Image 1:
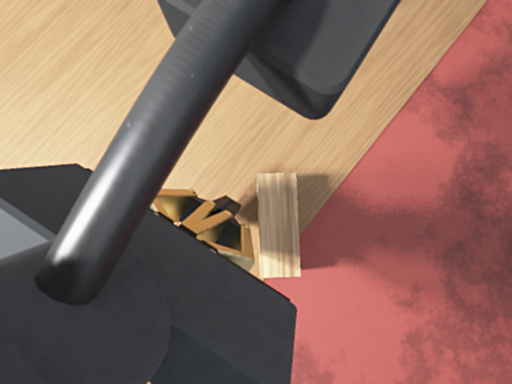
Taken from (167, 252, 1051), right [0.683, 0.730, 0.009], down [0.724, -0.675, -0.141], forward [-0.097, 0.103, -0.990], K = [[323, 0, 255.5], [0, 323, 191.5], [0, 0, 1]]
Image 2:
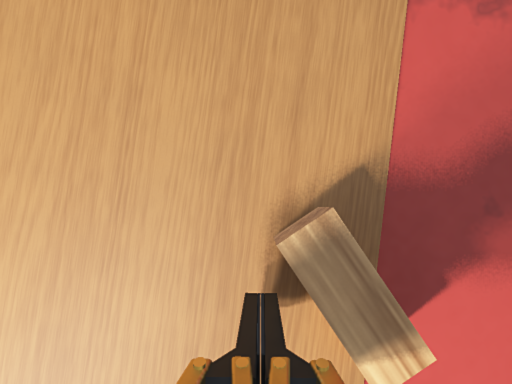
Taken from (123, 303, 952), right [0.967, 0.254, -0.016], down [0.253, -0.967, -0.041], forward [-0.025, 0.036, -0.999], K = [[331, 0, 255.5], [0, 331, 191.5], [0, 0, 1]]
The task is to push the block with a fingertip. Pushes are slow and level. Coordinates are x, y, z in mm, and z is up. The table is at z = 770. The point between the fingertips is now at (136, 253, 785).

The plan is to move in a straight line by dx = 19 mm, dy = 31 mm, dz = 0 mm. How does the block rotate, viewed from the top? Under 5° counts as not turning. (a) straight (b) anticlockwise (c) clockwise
c

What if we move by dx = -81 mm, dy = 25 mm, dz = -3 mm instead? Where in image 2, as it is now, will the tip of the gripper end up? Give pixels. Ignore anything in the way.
(121, 219)

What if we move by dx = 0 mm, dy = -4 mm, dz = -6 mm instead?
(258, 314)
